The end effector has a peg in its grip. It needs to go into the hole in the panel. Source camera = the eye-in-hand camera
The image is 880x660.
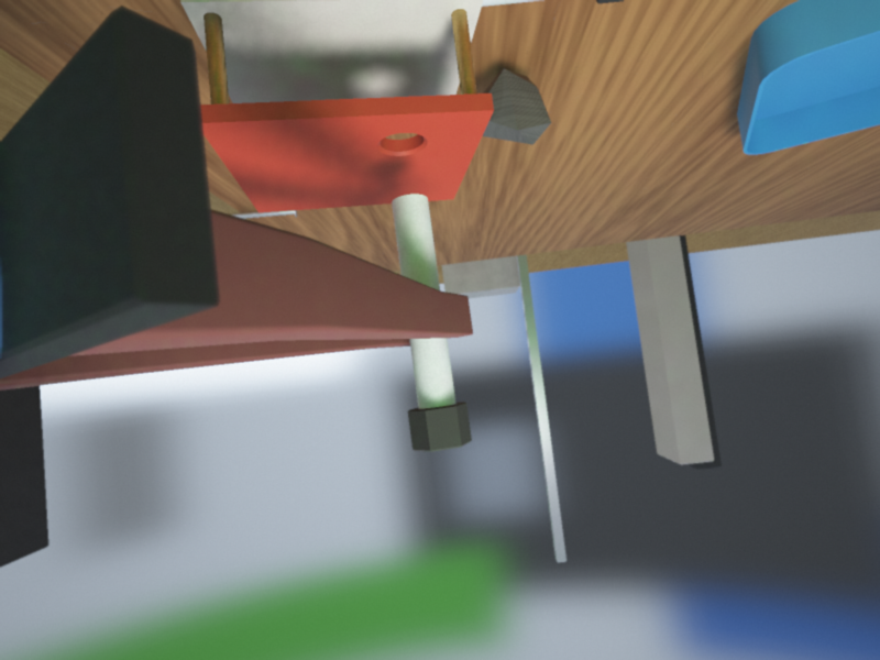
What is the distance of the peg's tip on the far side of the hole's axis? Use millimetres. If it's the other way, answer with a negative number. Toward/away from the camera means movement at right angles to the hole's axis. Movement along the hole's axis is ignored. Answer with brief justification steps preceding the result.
Tip at [409, 201], hole at [402, 144]
Gap along the axis ≈ 18.7 mm
Pushed straight in, it lands at [403, 146]
Its miss has a component of 2.1 px farther from the camera
Scale that way ≈ 1.34 px/mm
Offset = 2.1 / 1.34 = 1.6 mm
=> +1.6

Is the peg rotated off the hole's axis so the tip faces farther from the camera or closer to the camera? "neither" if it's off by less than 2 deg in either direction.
neither

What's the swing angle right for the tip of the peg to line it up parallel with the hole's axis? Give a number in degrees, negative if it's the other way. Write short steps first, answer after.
Tip at [409, 201]
50 mm back along its center line: [429, 350]
If it were straight, that would be at [426, 350]
The difference has a component of 3.0 px right
At about 3.09 px/mm, that's 3.0 / 3.09 = 1.0 mm
Its rear end leans asin(1.0 / 50) = 1° that way, so its tip points left
=> +1

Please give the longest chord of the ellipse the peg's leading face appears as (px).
36 px

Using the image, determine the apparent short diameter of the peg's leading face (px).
13 px

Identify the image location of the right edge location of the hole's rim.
[424, 142]

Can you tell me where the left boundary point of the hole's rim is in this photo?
[380, 147]

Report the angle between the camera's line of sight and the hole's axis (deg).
65 deg

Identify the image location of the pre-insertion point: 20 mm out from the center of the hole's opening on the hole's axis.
[409, 203]
